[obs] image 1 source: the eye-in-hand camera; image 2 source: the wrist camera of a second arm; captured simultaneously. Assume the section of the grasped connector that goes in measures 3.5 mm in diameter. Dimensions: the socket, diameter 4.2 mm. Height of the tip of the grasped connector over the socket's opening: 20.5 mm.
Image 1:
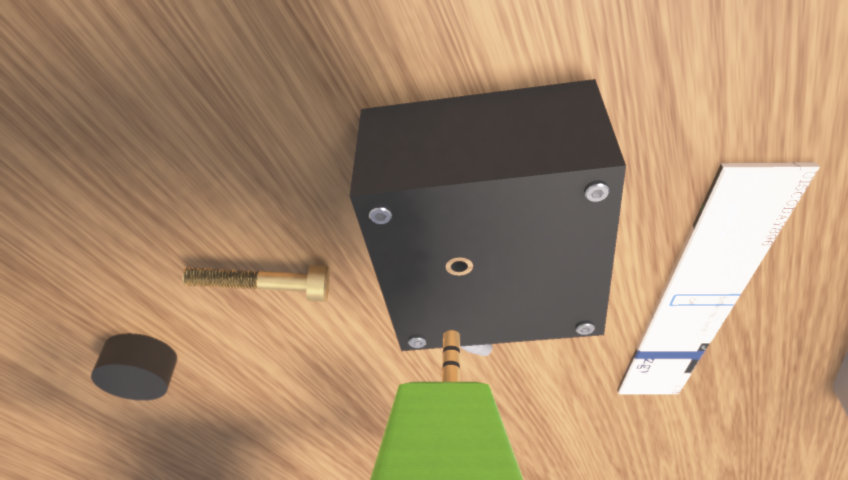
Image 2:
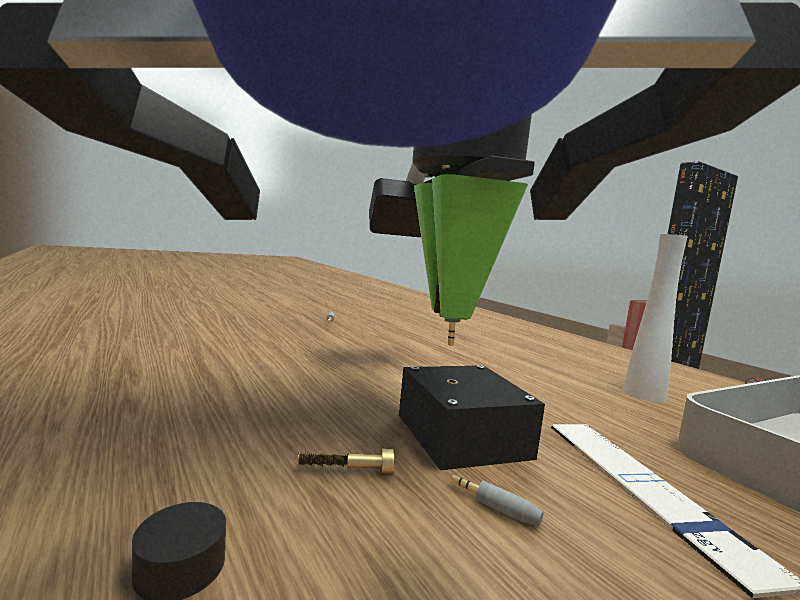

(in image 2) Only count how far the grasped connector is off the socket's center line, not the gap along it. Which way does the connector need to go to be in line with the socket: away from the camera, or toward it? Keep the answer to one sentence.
It needs to go toward the camera.
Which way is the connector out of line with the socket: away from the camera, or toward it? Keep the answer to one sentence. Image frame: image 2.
It is out of line away from the camera.
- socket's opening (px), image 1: [459, 266]
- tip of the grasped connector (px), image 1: [451, 333]
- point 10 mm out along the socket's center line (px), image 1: [460, 300]
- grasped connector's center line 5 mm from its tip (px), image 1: [451, 353]
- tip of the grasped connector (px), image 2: [450, 345]
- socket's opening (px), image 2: [452, 381]
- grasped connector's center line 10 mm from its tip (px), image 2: [451, 327]
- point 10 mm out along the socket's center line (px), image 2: [454, 364]
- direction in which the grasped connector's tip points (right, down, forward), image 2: [-0.04, 0.99, 0.14]
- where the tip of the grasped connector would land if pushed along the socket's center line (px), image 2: [446, 379]
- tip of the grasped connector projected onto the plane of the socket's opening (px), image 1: [449, 259]
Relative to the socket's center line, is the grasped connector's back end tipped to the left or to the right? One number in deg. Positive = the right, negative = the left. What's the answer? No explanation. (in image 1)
-3
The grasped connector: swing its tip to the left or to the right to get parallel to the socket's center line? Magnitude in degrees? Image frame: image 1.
3° left
